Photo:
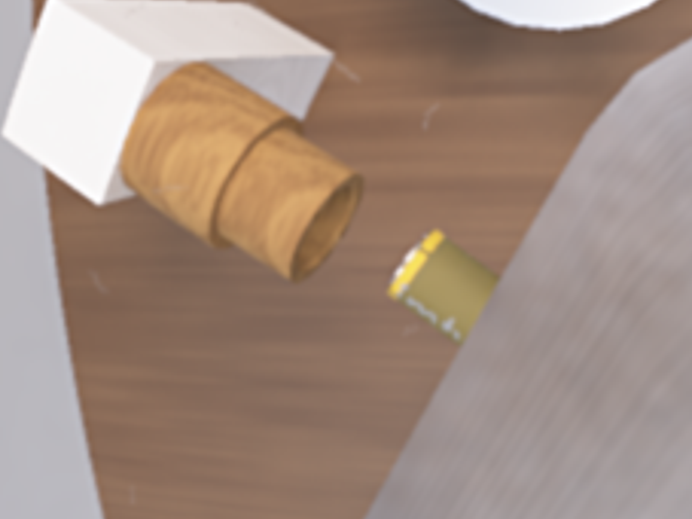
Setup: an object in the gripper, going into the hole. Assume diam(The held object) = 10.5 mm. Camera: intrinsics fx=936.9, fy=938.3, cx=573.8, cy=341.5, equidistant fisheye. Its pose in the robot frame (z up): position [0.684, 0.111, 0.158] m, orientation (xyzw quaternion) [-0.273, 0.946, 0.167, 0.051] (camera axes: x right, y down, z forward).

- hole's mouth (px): (327, 228)
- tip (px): (410, 260)
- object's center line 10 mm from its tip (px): (470, 304)
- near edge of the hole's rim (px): (315, 221)
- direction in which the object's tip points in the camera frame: [-0.80, -0.59, -0.12]
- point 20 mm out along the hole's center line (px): (450, 307)
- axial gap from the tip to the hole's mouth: 12.2 mm
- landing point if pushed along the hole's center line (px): (335, 212)

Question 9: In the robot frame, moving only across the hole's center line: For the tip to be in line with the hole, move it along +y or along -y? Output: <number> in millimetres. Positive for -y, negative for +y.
-2.6

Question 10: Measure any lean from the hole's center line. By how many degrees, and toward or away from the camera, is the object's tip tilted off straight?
7 degrees, toward the camera.

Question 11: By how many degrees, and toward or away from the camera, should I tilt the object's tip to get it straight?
7 degrees, away from the camera.

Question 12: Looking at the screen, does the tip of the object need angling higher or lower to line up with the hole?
Lower

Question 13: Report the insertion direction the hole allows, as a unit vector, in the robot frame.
[1.00, 0.00, 0.00]

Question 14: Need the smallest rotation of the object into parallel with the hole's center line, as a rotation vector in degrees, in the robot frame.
[0, 5, 6]
